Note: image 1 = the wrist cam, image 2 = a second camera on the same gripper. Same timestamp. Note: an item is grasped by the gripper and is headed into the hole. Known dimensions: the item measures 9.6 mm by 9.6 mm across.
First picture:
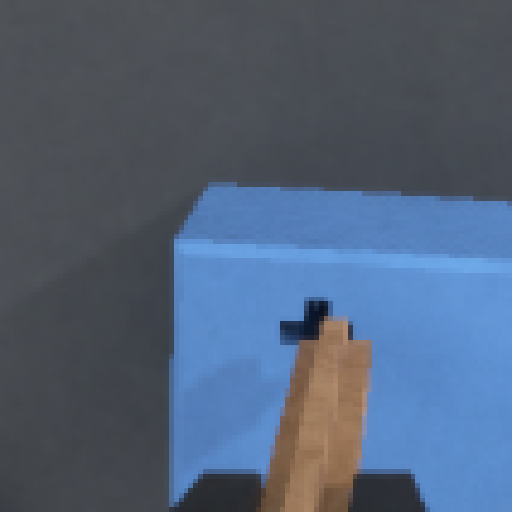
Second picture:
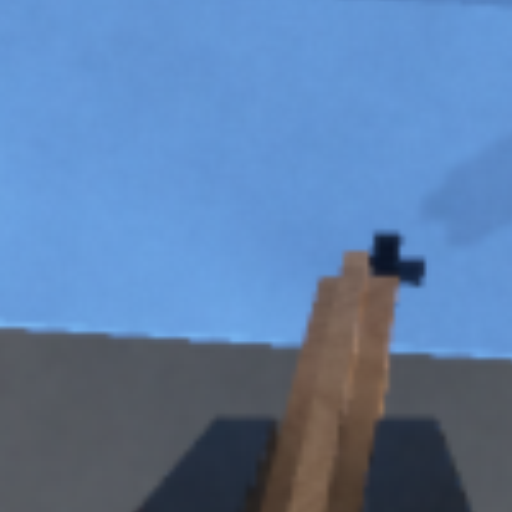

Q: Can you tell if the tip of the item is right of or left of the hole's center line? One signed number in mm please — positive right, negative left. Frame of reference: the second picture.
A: -3.1

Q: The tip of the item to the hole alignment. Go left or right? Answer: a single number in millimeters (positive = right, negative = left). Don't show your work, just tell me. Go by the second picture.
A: 3.1
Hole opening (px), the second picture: (385, 270)
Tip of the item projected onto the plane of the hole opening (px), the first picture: (338, 334)
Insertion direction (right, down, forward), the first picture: [0.00, -0.37, 0.93]
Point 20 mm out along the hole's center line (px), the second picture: (377, 323)
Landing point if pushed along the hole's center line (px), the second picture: (361, 269)
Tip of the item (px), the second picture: (358, 286)
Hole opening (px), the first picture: (316, 334)
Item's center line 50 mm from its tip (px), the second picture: (327, 452)
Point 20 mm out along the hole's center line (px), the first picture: (304, 384)
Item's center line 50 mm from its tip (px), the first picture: (308, 506)
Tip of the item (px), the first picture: (335, 350)
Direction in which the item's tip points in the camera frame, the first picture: [0.00, -0.37, 0.93]

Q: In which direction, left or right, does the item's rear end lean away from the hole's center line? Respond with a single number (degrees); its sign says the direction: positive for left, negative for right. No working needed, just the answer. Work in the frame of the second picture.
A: 0
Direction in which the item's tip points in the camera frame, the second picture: [0.00, -0.37, 0.93]
